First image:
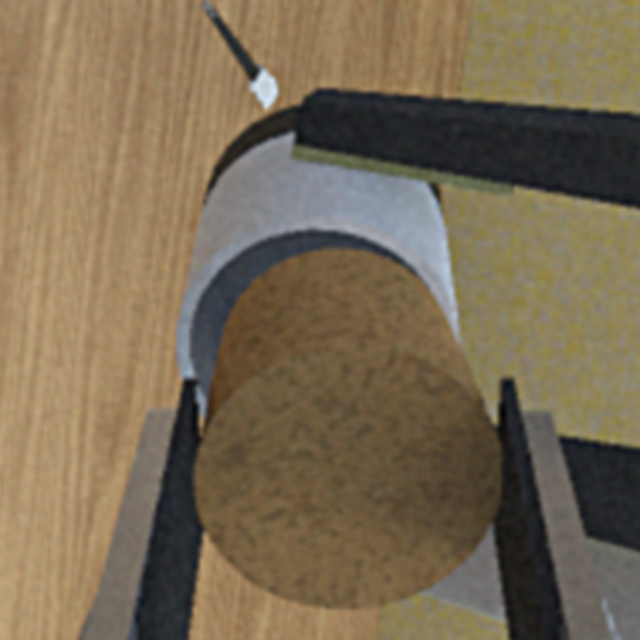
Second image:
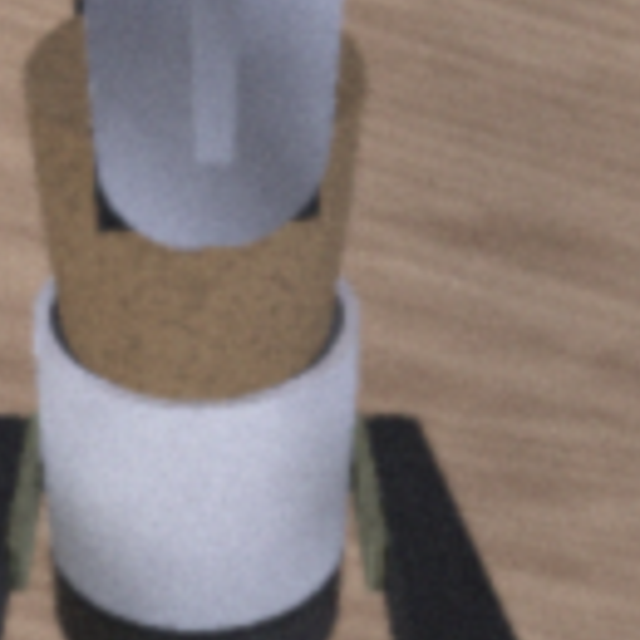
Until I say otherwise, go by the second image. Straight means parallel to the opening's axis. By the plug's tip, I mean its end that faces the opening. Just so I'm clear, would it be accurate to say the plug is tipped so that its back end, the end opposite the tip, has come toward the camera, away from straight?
Yes
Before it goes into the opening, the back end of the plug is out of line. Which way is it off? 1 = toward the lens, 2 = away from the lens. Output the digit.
1
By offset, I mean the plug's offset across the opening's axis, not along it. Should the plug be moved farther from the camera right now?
Yes
